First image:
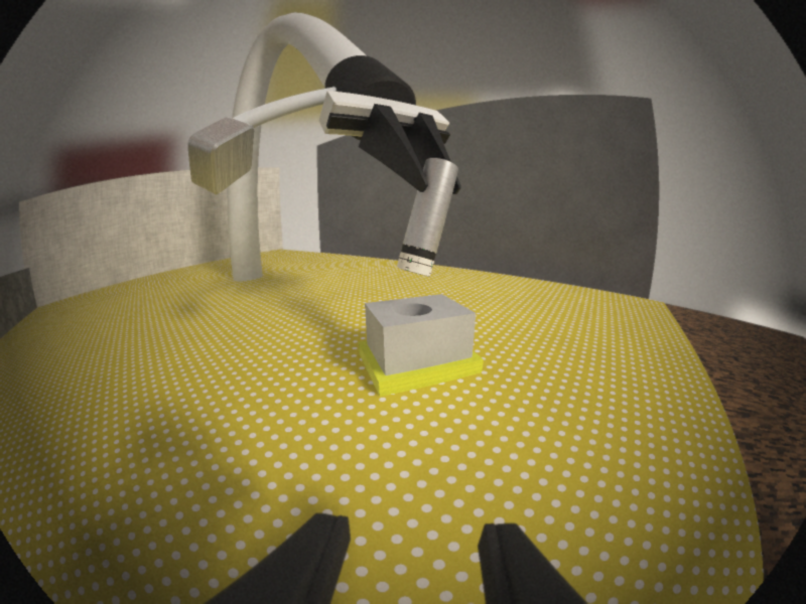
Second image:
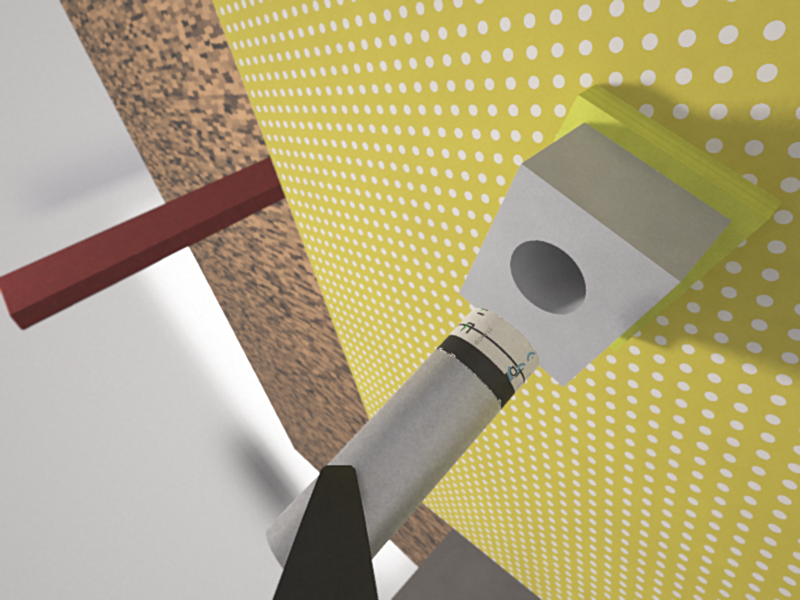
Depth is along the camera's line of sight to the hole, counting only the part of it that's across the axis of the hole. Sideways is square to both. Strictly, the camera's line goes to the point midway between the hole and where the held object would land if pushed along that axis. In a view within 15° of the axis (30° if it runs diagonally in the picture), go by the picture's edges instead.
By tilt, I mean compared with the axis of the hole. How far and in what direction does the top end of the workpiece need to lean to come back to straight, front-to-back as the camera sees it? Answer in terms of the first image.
10° toward the camera

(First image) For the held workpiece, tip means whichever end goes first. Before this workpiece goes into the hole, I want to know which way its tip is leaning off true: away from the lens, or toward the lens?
Toward the lens

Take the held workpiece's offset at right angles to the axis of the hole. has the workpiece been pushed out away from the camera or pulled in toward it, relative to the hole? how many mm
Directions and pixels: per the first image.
pushed out away from the camera, 4.2 mm

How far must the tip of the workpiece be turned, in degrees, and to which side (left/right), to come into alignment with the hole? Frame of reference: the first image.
16 degrees, right
